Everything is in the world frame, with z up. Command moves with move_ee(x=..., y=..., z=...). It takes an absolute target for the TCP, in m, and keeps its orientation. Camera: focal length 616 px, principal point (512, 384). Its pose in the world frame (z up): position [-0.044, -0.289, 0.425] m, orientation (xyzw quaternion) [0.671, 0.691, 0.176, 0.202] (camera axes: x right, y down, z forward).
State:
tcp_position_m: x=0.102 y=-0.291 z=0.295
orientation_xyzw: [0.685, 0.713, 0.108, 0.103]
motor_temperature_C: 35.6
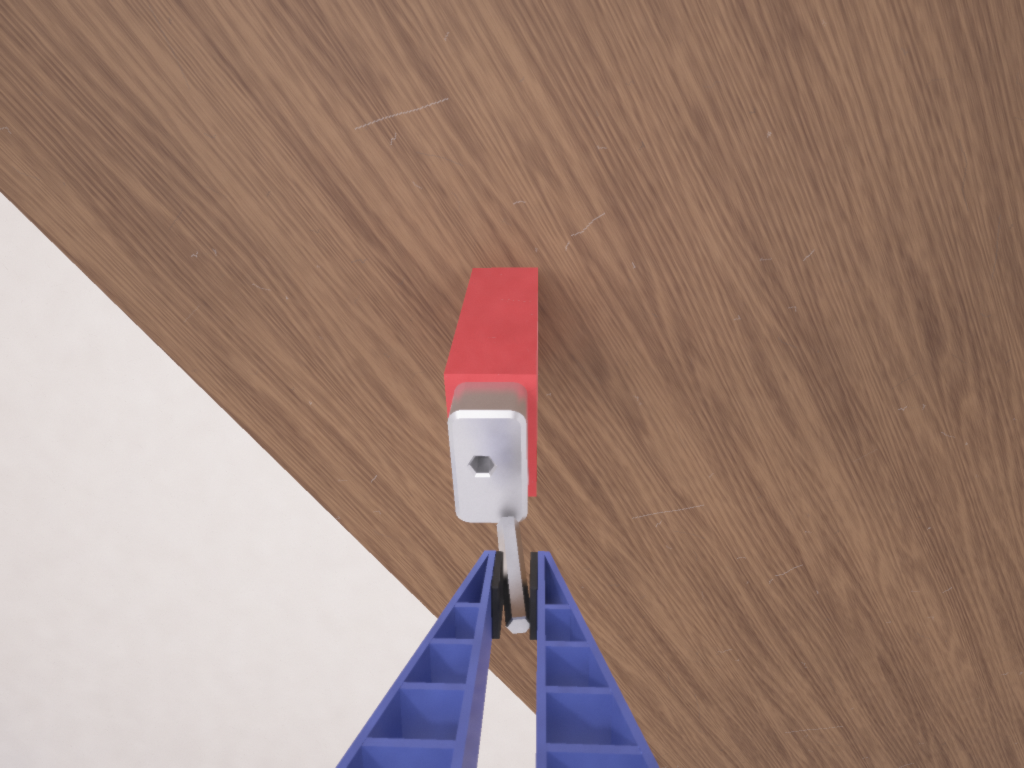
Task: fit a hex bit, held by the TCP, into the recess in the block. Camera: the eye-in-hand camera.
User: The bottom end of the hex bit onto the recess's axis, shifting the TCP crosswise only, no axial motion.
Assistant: move_ee(x=0.080, y=-0.300, z=0.295)
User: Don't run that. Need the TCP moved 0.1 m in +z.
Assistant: move_ee(x=0.102, y=-0.291, z=0.395)
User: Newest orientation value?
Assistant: [0.685, 0.713, 0.108, 0.103]
